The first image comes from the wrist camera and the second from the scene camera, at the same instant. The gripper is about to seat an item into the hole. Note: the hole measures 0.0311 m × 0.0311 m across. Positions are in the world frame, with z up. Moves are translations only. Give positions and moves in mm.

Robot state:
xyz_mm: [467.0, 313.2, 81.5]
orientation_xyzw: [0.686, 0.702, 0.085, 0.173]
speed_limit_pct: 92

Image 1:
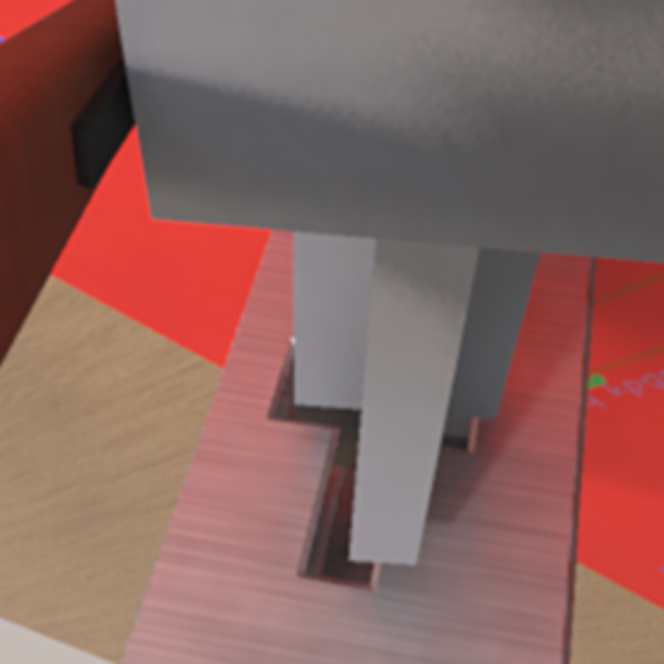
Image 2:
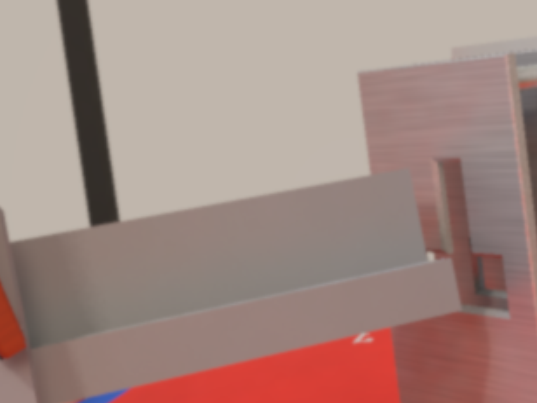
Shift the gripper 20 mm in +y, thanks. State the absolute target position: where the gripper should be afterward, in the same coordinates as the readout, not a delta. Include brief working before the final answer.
Now at [467.0, 313.2, 81.5]
Move by [0.0, 20.0, 0.0]
x: 467.0 + 0.0 = 467.0
y: 313.2 + 20.0 = 333.2
z: 81.5 + 0.0 = 81.5
Answer: [467.0, 333.2, 81.5]
